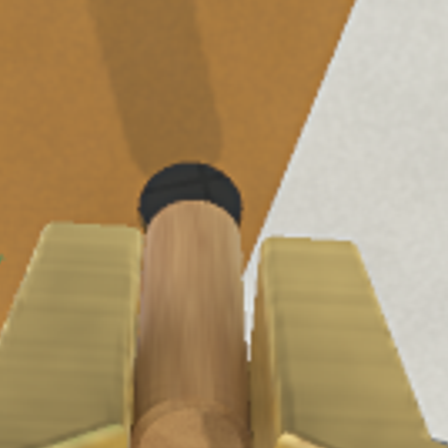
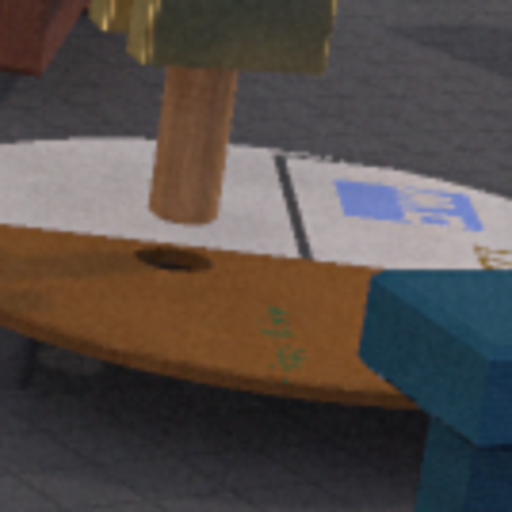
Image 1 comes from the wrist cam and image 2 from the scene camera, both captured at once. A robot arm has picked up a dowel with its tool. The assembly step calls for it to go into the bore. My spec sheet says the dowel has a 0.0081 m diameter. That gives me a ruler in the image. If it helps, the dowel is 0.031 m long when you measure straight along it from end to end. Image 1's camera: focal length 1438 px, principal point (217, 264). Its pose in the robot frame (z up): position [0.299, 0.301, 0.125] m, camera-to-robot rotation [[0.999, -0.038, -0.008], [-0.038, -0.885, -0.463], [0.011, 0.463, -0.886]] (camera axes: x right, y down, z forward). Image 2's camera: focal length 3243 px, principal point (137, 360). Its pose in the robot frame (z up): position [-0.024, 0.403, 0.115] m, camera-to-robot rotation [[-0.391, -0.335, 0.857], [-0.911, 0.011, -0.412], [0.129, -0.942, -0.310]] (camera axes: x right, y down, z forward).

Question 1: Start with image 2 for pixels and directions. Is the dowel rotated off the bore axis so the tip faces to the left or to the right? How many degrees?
0°
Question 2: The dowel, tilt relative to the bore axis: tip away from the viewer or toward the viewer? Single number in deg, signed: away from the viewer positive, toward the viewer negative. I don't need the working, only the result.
0
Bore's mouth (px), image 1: (190, 210)
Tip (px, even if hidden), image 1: (193, 240)
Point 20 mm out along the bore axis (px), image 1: (188, 324)
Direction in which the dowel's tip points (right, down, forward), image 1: [-0.01, -0.46, 0.89]
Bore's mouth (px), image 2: (174, 259)
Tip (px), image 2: (182, 216)
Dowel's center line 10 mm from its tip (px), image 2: (194, 132)
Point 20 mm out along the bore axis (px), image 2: (197, 91)
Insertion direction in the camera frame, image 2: [-0.13, 0.94, 0.31]
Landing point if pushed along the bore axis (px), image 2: (176, 259)
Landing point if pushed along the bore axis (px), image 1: (193, 214)
